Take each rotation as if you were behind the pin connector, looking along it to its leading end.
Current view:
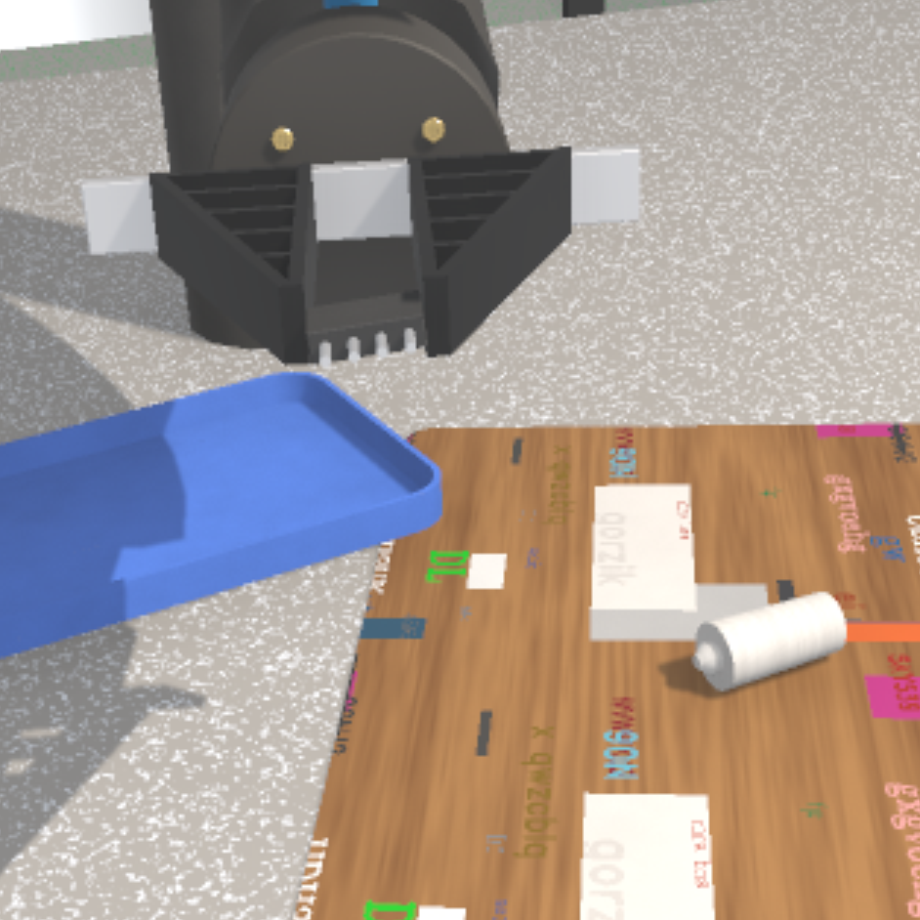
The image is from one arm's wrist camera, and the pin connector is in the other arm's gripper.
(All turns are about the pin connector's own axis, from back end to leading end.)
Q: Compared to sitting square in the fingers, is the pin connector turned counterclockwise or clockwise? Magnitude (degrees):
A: Clockwise, 6°
